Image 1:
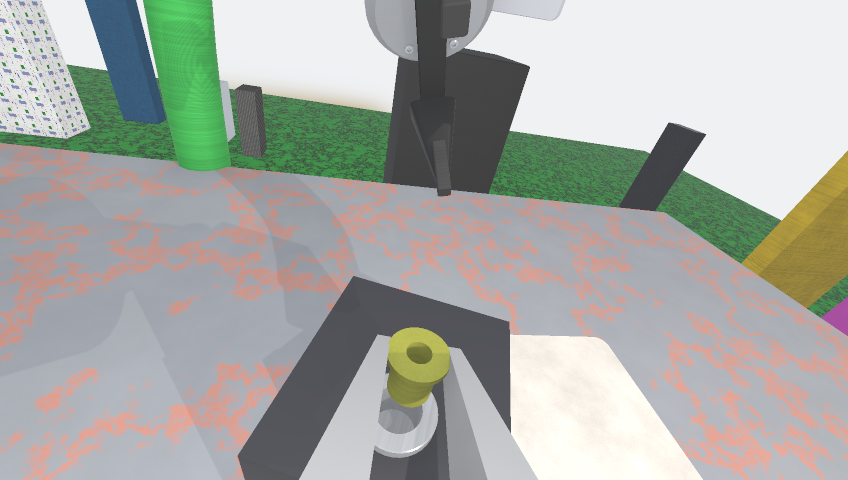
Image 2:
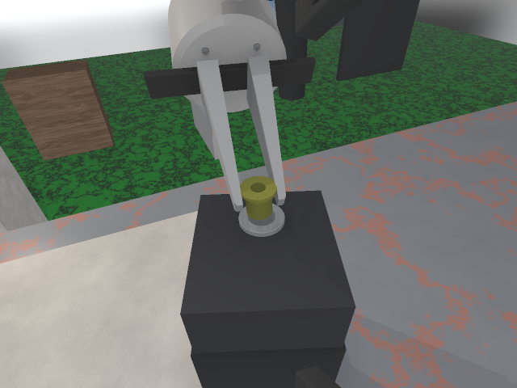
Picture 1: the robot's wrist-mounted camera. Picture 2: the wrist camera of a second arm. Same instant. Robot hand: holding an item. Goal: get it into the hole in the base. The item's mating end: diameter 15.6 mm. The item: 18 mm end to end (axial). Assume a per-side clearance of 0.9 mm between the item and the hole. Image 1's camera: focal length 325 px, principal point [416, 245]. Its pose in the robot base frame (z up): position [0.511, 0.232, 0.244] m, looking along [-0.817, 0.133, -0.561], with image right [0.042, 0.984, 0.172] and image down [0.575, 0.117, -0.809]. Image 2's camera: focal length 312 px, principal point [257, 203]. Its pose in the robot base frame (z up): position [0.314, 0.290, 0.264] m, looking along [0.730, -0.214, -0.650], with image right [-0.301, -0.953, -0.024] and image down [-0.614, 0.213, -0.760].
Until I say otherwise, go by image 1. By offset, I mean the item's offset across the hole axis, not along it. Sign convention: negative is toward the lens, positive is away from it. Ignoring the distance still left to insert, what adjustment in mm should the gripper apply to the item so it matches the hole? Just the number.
-4.2

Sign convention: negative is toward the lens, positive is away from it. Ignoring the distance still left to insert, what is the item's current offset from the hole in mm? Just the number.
4.2

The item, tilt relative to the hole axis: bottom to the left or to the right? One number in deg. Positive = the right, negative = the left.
-1

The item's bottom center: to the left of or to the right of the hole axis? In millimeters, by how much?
Right, 1.4 mm

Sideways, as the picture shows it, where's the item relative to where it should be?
Too far right

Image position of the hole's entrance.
[398, 408]

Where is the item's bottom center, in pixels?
[409, 385]

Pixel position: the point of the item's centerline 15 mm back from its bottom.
[417, 358]

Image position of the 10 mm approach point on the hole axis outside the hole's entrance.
[402, 392]

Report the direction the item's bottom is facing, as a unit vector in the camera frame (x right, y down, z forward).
[-0.20, 0.82, 0.54]

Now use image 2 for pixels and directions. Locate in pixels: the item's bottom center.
[259, 210]

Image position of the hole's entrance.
[261, 216]

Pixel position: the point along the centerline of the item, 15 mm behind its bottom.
[258, 191]

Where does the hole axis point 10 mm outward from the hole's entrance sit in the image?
[261, 203]

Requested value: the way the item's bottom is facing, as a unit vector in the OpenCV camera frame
[0.04, 0.74, 0.67]

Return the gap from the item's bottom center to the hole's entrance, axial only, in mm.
8.3 mm

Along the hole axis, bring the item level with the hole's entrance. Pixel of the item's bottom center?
[259, 220]

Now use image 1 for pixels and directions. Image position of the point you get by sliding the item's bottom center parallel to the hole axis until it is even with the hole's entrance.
[405, 398]

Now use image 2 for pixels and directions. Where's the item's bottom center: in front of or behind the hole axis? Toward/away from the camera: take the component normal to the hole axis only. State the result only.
In front

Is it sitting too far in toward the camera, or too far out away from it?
Too far in toward the camera

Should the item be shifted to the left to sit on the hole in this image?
No

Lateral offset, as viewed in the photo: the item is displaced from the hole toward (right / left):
Left
